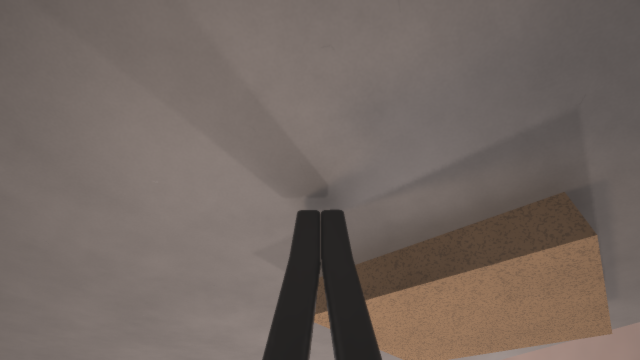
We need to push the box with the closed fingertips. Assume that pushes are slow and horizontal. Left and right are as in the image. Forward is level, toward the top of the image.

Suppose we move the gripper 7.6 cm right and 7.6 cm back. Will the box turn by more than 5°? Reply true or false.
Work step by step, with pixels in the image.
The push goes from (320, 217) to (445, 290).
In the image, it goes mostly right.
The center of mass is at (463, 309). Projected to the push's height, it's at (461, 301).
The push's line passes through the center of mass.
Pushing right, through the center of mass, slides it with almost no turn.
Answer: false

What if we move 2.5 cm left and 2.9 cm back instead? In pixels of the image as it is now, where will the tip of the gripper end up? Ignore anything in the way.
(268, 252)

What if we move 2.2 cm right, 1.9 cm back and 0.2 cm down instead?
(368, 237)

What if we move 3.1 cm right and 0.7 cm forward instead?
(398, 206)
